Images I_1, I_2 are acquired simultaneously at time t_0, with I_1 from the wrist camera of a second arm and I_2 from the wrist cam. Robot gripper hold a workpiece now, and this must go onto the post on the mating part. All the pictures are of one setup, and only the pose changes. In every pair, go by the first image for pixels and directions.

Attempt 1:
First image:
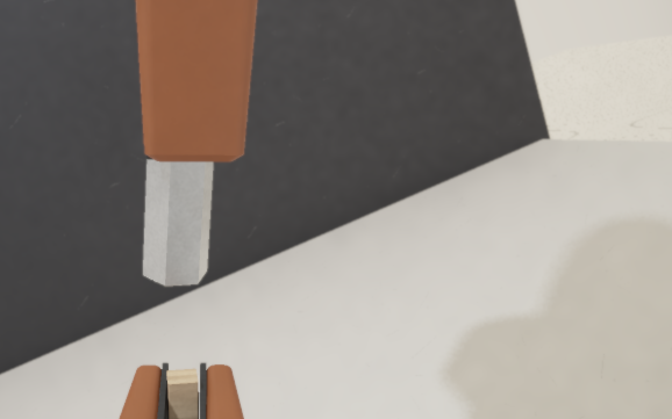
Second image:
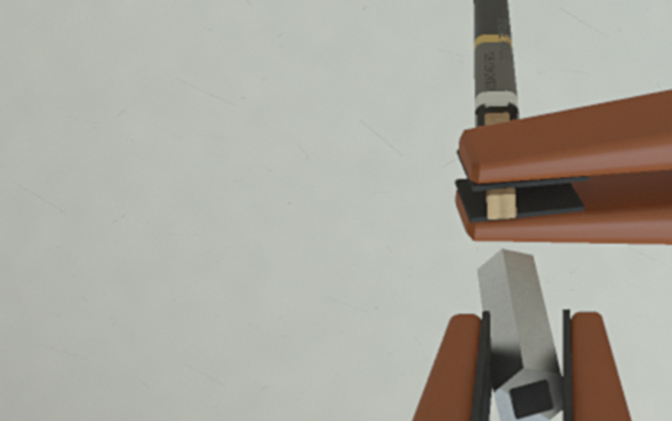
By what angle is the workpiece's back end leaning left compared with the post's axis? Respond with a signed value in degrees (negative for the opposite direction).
-4
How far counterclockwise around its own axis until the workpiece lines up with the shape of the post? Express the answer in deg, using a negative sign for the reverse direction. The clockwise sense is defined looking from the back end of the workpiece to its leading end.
-10
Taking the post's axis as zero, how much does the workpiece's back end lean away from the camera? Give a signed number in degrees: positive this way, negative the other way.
-4
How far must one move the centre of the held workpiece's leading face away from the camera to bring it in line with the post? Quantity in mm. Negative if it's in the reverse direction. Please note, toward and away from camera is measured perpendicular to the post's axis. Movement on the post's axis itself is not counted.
0.7
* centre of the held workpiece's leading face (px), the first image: (175, 274)
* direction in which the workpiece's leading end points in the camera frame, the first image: [-0.07, 0.97, 0.24]

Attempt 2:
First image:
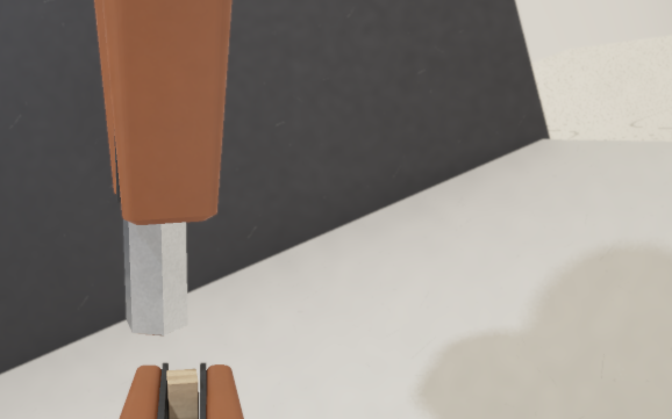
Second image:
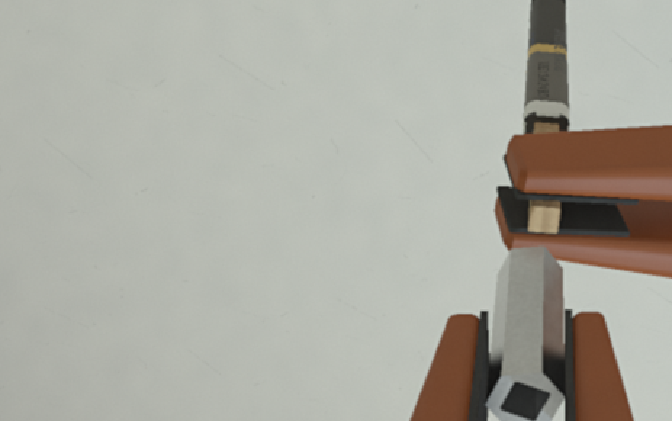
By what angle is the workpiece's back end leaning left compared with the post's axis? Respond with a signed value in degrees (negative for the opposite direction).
0
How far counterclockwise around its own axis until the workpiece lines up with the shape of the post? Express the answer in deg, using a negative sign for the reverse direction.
19
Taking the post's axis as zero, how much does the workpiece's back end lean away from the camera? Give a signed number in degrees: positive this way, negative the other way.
0
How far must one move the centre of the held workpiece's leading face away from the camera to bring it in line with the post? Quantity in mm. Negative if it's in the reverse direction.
-2.1
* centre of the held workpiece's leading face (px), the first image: (156, 324)
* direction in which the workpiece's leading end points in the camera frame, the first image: [0.00, 0.98, 0.18]

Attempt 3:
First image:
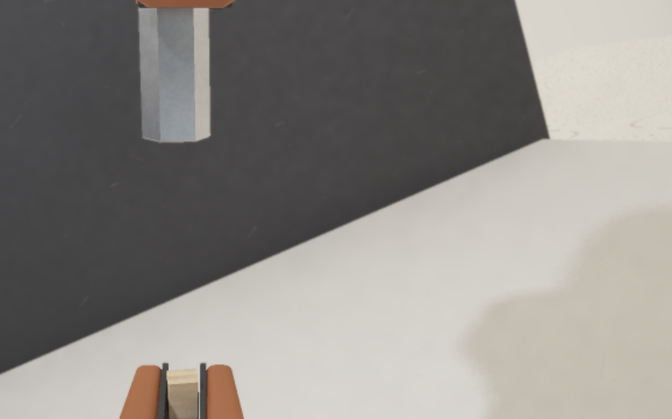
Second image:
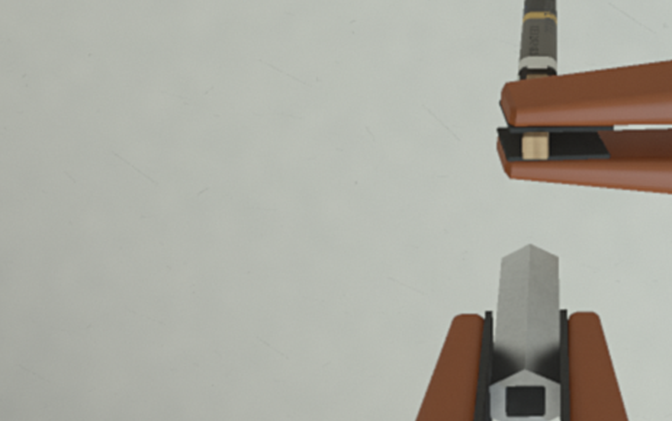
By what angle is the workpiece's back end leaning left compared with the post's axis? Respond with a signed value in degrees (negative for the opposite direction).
0
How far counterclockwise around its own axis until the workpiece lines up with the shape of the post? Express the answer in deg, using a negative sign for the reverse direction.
0
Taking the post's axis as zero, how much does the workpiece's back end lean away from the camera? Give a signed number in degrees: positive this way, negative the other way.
0
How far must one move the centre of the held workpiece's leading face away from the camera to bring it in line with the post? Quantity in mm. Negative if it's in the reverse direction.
0.0
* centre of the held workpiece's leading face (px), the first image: (176, 137)
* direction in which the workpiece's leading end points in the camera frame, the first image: [0.00, 0.98, 0.18]

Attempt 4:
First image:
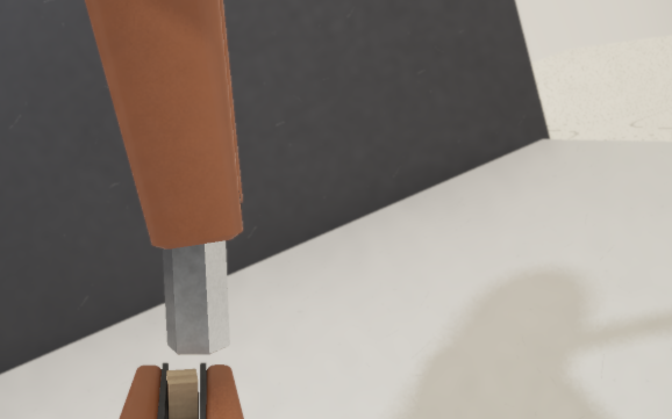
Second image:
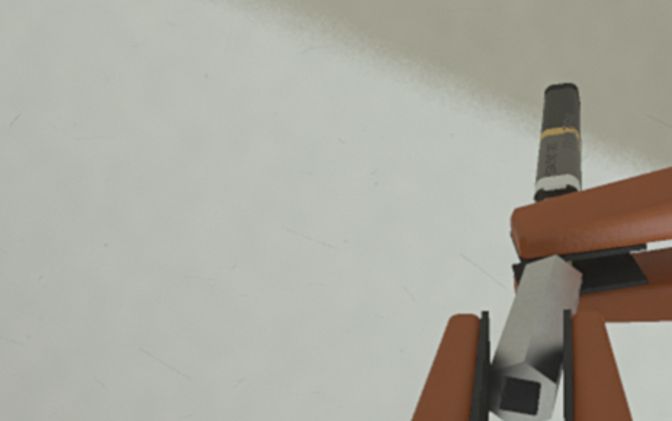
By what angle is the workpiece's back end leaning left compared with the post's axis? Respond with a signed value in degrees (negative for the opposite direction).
2
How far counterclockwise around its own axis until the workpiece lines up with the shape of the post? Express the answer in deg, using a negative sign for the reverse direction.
15
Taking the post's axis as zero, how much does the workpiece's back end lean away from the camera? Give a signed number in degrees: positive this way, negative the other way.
8
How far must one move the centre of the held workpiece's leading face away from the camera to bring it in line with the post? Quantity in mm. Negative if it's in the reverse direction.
-0.1
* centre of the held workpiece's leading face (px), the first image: (198, 346)
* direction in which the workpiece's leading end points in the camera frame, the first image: [0.04, 1.00, 0.05]

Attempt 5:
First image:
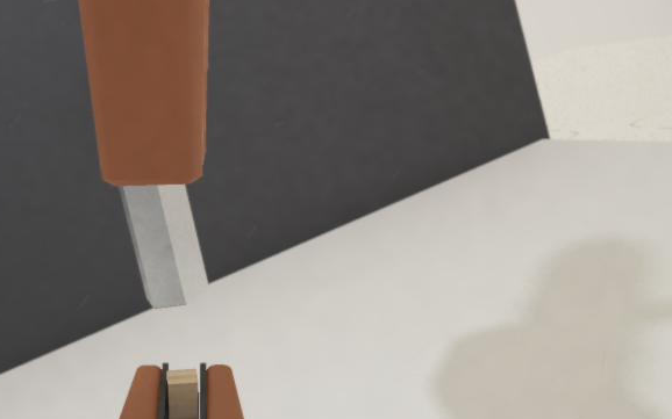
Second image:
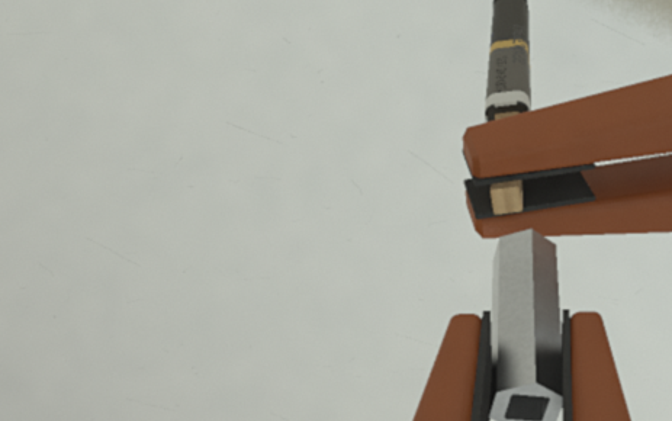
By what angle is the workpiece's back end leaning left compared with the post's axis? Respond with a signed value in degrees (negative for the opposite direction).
12
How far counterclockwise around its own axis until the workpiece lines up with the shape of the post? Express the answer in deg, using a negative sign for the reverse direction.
19
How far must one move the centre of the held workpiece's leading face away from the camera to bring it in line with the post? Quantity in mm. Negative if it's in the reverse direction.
3.8
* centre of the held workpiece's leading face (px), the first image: (178, 295)
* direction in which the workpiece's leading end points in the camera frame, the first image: [0.21, 0.96, 0.19]

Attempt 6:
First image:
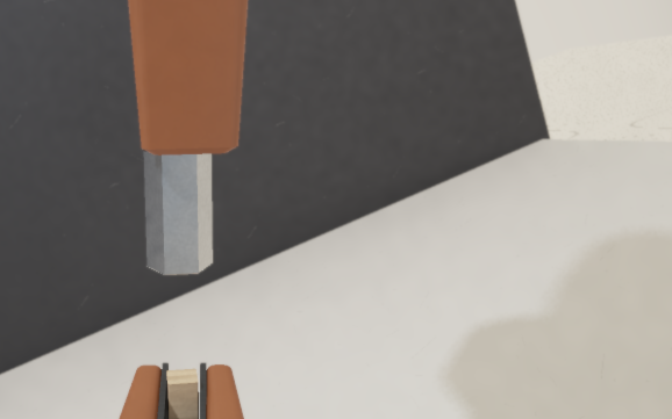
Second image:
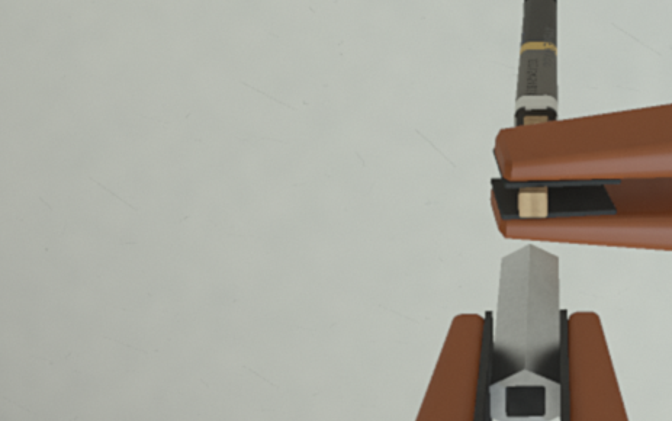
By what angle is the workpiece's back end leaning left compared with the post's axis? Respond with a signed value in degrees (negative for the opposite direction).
0
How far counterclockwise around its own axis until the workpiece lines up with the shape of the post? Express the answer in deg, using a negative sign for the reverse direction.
0
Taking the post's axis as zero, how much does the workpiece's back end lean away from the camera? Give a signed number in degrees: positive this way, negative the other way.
0
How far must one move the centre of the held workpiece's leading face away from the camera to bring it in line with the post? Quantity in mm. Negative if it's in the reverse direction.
0.0
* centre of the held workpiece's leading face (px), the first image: (180, 265)
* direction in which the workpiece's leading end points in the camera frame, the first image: [0.00, 0.98, 0.18]
